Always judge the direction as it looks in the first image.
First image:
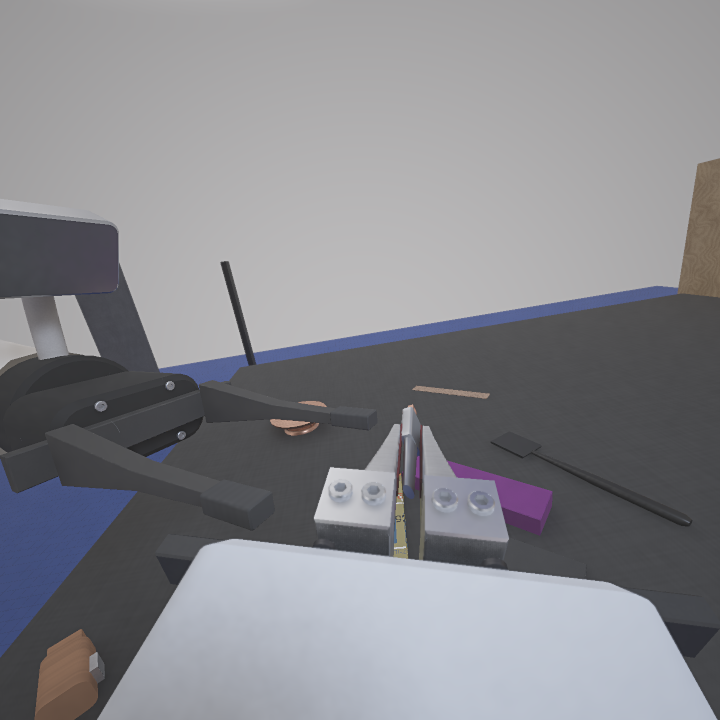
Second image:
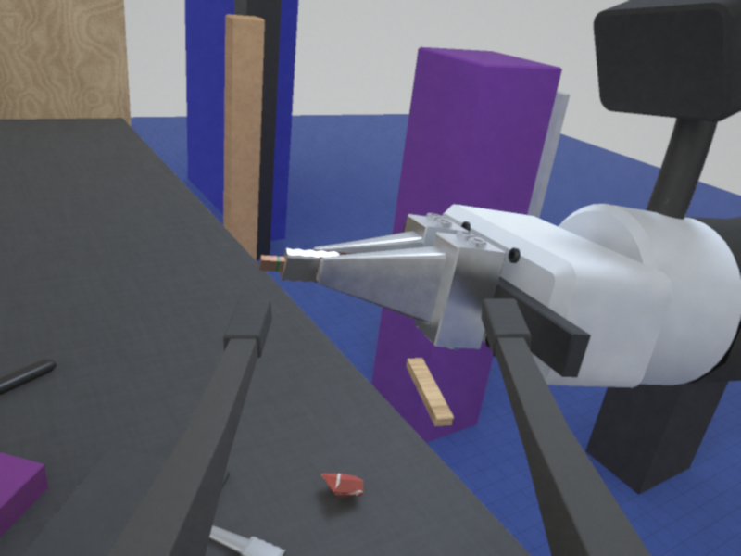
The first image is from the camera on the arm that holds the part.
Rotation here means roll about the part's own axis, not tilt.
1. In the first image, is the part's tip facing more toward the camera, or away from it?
Away
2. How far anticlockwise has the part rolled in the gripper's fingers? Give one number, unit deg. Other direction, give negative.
23
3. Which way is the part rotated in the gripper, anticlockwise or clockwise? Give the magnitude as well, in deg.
23° anticlockwise
